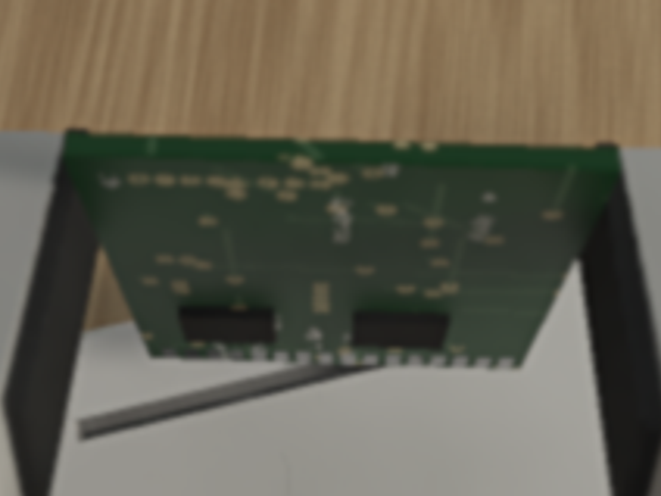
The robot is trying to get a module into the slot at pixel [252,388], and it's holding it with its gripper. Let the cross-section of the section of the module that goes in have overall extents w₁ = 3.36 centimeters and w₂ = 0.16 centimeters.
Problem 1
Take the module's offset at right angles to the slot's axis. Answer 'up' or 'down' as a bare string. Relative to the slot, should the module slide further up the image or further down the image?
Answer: down

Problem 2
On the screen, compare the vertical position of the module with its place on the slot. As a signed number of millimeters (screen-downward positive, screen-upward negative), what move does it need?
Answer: +1 mm

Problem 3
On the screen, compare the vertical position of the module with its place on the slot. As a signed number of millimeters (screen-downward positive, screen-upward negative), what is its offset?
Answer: -1 mm

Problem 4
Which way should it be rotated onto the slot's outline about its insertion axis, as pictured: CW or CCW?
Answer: CCW

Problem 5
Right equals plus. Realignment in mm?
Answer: -8 mm

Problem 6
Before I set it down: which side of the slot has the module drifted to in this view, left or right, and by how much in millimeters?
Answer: Right, 8 millimeters
